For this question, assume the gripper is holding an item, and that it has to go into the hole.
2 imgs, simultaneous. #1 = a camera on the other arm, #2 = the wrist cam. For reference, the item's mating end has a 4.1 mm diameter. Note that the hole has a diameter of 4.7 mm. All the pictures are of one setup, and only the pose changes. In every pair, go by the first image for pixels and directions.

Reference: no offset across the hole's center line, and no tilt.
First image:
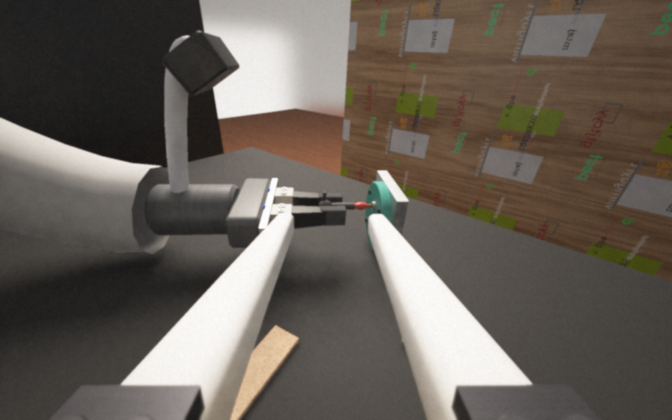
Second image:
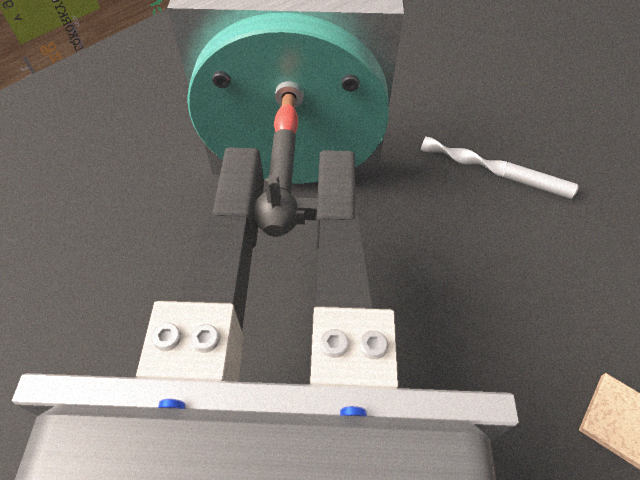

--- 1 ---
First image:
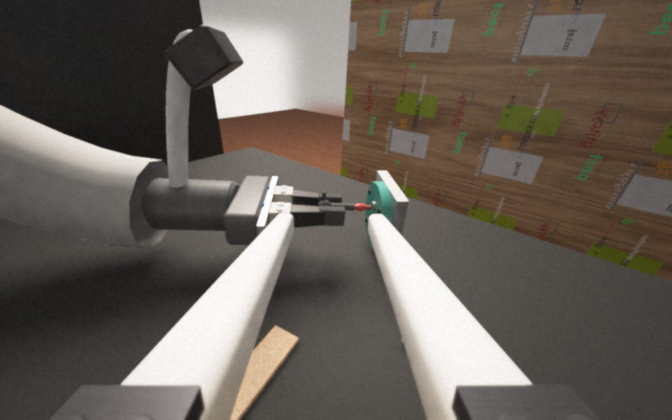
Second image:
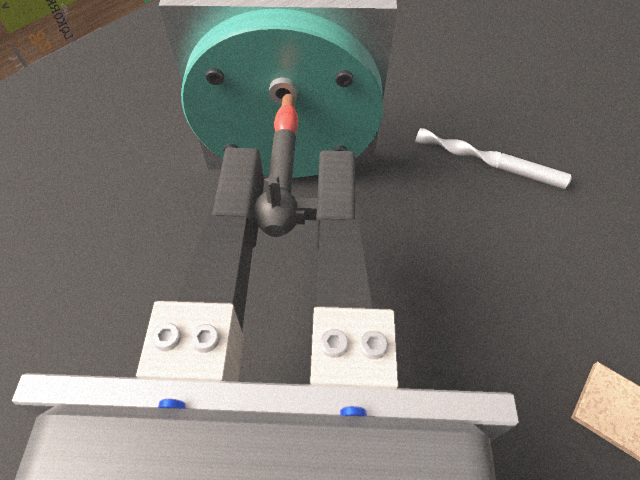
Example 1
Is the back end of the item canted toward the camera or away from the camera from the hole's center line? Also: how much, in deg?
0°

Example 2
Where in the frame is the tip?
(371, 207)

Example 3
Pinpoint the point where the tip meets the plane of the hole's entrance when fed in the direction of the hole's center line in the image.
(372, 207)

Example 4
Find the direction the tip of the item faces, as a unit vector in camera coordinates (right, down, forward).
[0.99, 0.03, 0.11]

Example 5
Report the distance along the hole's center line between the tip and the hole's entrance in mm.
1 mm
